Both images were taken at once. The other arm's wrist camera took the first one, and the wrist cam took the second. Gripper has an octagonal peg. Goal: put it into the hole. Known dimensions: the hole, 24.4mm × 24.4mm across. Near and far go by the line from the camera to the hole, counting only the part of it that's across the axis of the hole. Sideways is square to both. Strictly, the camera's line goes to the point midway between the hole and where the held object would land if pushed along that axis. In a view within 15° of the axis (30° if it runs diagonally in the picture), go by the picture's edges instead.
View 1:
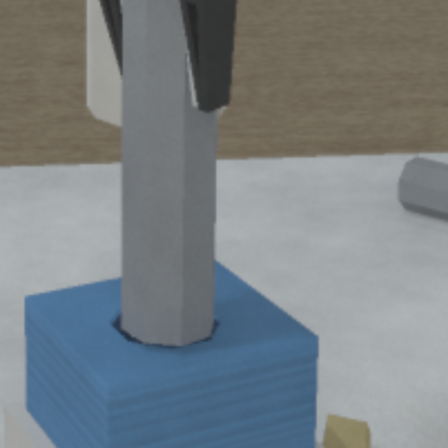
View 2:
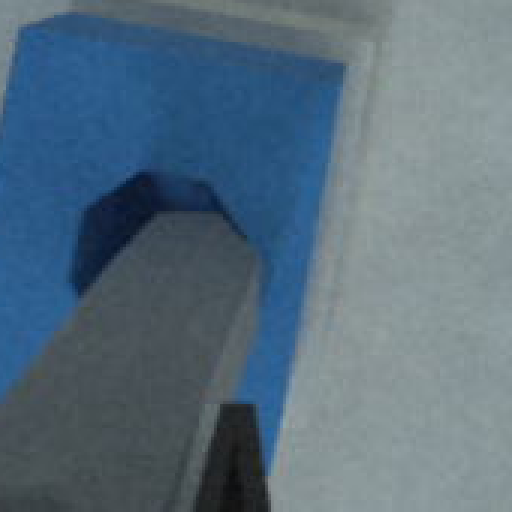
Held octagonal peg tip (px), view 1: x=168, y=325
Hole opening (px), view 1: x=165, y=321
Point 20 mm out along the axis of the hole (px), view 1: x=166, y=244
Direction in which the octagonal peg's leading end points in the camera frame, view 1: [0.00, 0.99, 0.17]
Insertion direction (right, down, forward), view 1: [0.00, 0.98, 0.17]
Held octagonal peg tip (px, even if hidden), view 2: x=187, y=288
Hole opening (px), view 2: x=156, y=261
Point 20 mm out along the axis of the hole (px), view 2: x=129, y=301
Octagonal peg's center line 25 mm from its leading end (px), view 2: x=156, y=342
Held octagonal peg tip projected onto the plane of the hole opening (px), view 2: x=189, y=284
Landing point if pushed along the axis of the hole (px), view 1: x=168, y=332

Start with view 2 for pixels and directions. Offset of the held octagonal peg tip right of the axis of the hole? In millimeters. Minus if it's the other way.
5.9

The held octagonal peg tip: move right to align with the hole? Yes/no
No

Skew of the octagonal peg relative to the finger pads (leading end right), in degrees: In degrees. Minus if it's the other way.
0
